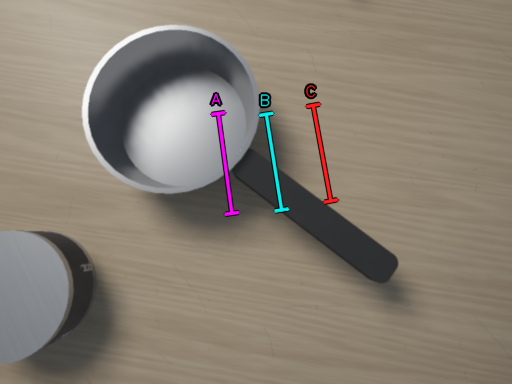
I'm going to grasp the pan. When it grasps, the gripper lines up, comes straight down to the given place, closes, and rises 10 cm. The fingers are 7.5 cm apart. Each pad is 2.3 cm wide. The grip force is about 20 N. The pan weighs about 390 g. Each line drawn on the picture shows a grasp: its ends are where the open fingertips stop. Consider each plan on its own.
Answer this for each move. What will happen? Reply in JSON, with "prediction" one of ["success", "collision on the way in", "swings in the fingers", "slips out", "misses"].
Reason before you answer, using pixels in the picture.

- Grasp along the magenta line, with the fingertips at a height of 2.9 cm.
Open fingertips: (218, 113) and (231, 213)
Way in: clear.
The fingers overlap it by 1.2 cm from their tips.
Width at the pads: 2.1 cm
Once gripped, the pads press on it about 15° from head-on.
Weight: about 390 g
Center of mass: (191, 128), 4.9 cm horizontally from the middle of where it's gripped
That's more twist than the pads can resist.
Answer: {"prediction": "swings in the fingers"}

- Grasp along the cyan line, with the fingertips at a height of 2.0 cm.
Open fingertips: (266, 114) and (281, 209)
Way in: a finger hits the pan at (259, 102).
Answer: {"prediction": "collision on the way in"}
